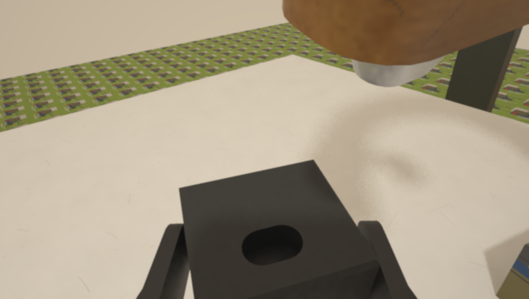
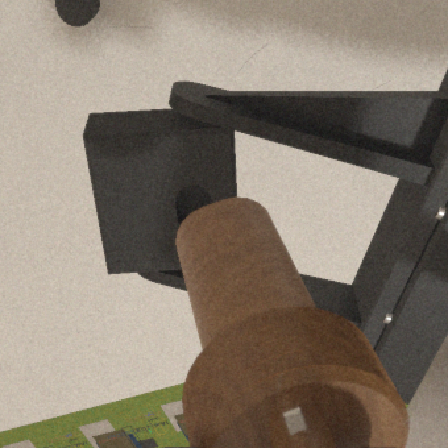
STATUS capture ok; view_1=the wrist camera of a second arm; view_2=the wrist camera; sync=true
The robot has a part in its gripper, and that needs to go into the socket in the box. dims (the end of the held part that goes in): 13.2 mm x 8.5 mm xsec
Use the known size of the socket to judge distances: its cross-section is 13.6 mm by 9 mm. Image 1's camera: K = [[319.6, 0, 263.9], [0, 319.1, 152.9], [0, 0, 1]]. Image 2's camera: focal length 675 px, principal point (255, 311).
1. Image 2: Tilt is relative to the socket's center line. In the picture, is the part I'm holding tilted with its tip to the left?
Yes
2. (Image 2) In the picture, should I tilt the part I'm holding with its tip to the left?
No
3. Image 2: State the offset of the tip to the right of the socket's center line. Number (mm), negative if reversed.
6.9
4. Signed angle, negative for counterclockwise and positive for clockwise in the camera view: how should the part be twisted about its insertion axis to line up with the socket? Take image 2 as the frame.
14°
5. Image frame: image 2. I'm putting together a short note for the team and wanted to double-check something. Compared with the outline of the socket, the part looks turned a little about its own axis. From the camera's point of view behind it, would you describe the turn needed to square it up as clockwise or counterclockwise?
Clockwise
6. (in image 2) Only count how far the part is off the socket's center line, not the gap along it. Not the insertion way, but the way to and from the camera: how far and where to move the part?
13.0 mm farther from the camera
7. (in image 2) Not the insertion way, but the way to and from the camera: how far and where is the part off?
13.0 mm too close to the camera
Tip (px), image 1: (391, 67)
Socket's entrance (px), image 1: (272, 244)
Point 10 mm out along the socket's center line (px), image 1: (273, 214)
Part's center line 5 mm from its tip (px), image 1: (405, 29)
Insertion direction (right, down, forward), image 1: [0.00, 0.77, 0.64]
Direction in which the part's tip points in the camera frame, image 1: [-0.03, 0.68, 0.73]
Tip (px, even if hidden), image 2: (228, 249)
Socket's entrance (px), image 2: (194, 210)
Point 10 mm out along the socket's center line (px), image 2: (195, 229)
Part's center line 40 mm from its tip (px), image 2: (281, 389)
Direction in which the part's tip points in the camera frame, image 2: [-0.22, -0.58, 0.79]
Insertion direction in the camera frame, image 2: [-0.09, -0.59, 0.81]
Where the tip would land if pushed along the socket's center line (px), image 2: (218, 159)
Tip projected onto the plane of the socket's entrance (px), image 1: (341, 255)
